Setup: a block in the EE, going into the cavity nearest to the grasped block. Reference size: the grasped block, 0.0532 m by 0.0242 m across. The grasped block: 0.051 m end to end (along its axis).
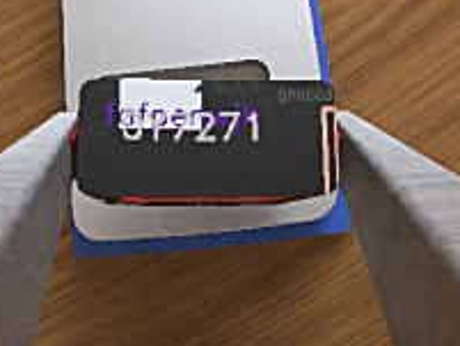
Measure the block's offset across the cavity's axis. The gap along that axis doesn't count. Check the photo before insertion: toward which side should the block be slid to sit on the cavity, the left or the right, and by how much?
The left, 5.1 mm
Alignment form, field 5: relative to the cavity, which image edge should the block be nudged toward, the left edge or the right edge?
Left edge
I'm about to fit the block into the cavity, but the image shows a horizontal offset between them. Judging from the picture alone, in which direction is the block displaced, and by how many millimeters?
Right, 5.1 mm.
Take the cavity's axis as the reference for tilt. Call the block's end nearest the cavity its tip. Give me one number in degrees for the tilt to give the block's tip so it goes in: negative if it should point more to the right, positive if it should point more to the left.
-8°
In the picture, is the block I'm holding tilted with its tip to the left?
Yes
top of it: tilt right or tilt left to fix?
left
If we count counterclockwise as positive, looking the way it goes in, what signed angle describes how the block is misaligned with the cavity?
-5°
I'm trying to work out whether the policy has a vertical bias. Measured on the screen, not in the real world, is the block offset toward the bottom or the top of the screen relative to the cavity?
Bottom
